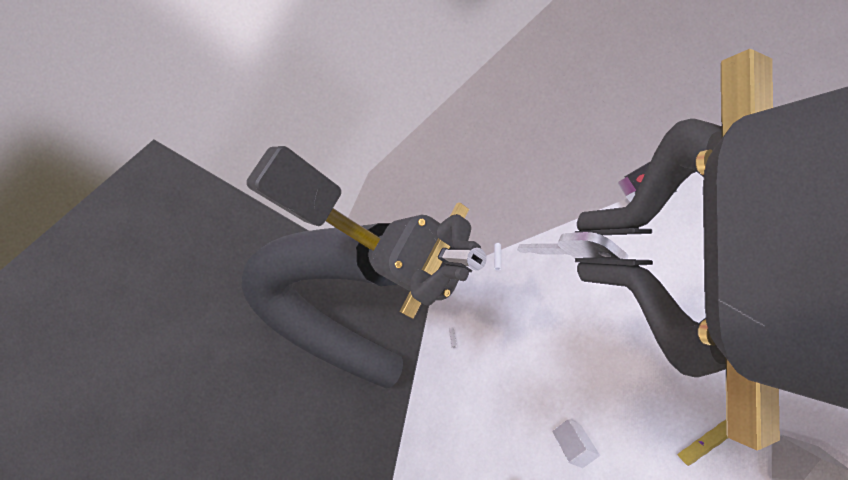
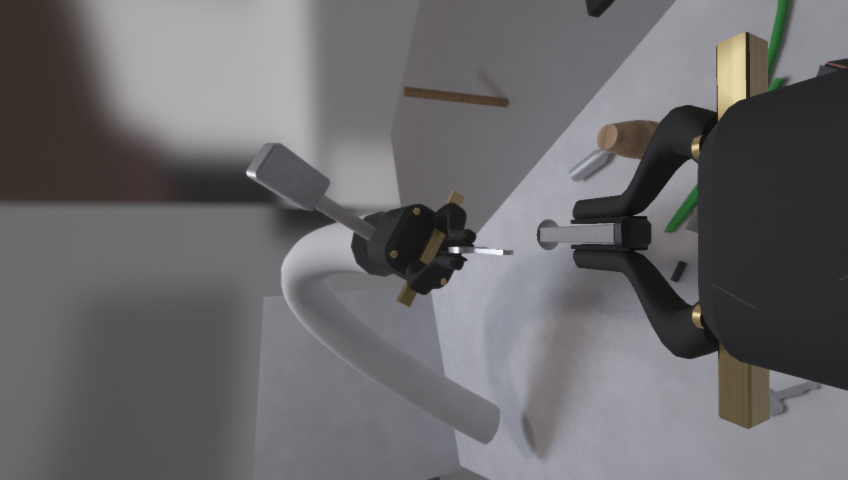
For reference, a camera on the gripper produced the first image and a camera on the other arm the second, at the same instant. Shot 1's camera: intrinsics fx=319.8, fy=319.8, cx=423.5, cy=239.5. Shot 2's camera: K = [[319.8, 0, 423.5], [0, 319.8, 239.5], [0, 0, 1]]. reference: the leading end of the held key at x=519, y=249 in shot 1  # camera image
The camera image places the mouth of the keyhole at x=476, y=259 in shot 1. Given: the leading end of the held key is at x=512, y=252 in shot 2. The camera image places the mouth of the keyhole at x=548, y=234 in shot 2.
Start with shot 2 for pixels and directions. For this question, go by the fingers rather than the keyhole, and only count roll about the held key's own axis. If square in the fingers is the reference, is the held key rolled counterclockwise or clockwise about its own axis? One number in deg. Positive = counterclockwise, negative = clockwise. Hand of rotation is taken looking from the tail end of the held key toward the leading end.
-29.5
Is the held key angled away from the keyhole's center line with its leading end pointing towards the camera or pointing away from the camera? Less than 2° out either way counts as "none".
none
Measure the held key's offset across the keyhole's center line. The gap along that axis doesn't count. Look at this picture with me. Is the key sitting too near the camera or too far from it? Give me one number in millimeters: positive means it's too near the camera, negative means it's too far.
-3.3 mm
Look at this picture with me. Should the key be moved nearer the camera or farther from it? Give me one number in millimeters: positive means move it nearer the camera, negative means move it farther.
+3.3 mm
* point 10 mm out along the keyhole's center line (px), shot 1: x=487, y=259
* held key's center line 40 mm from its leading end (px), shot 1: x=592, y=250
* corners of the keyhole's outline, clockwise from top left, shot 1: x=473, y=253, x=482, y=259, x=480, y=264, x=470, y=258
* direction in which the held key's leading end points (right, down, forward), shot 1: [-0.39, 0.02, 0.92]
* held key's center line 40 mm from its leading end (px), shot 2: x=467, y=249
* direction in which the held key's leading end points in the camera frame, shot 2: [0.41, 0.01, -0.91]
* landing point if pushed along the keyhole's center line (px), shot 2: x=554, y=255
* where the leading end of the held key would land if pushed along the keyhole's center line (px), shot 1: x=487, y=248
